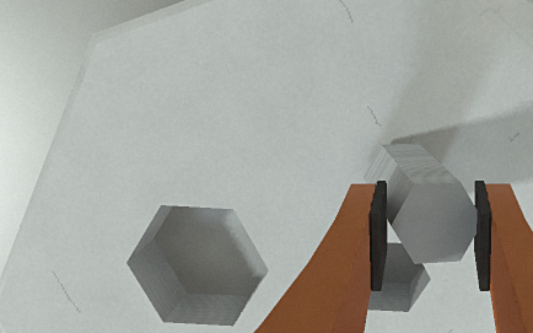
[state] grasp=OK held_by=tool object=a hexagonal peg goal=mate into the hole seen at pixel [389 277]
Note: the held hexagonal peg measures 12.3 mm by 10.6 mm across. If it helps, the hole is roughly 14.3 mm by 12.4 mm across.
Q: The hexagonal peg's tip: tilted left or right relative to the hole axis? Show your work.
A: Tip at (400, 175)
30 mm back along its center line: (436, 221)
If it were straight, that would be at (392, 225)
The difference has a component of 43.1 px right
At about 7.65 px/mm, that's 43.1 / 7.65 = 5.6 mm
Its back end leans asin(5.6 / 30) = 11° that way, so its tip points left
So: Left
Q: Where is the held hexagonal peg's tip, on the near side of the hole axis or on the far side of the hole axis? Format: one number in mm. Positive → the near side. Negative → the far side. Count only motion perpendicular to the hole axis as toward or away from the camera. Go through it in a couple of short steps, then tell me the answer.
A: Tip at (400, 175), hole at (389, 277)
Gap along the axis ≈ 1.3 mm
Pushed straight in, it lands at (400, 174)
Its miss has a component of 103.5 px to the near side
Scale that way ≈ 5.7 px/mm
Offset = 103.5 / 5.7 = 18.2 mm
So: 18.2
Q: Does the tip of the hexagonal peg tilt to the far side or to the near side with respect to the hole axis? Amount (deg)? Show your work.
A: Tip at (400, 175)
30 mm back along its center line: (436, 221)
If it were straight, that would be at (392, 225)
The difference has a component of 8.8 px to the near side
At about 7.37 px/mm, that's 8.8 / 7.37 = 1.2 mm
Its back end leans asin(1.2 / 30) = 2° that way, so its tip points to the far side
So: Far side, 2 degrees
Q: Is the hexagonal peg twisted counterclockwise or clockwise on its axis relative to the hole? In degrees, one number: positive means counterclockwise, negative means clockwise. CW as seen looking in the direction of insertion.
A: 3
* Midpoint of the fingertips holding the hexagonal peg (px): (430, 214)
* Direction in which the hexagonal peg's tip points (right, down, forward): [-0.19, -0.23, 0.95]
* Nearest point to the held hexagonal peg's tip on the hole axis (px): (389, 279)
